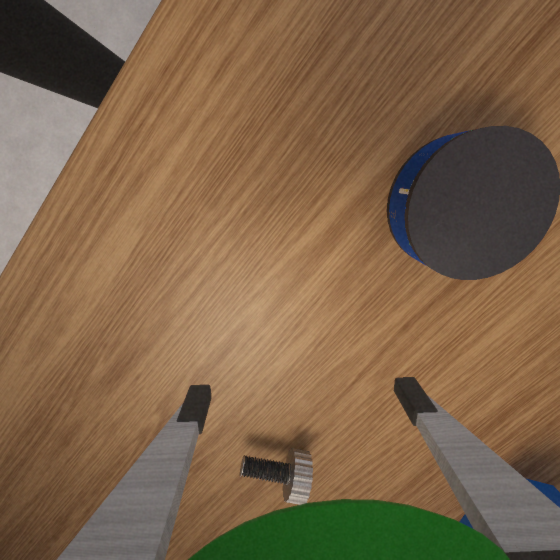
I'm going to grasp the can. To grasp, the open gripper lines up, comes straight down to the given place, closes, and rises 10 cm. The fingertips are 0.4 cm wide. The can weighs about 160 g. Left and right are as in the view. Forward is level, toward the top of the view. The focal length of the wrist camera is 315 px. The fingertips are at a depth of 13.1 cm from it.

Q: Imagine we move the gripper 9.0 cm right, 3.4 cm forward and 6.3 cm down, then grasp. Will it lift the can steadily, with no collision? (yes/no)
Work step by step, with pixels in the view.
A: Open fingertips: [384, 268] and [515, 264]
Their height above the table: 4.1 cm
Way in: clear.
Between the pads: nothing. They close 0.6 cm short of it.
Answer: no

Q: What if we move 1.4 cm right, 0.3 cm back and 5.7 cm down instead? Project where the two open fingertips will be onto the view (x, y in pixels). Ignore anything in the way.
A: [252, 331] and [381, 326]
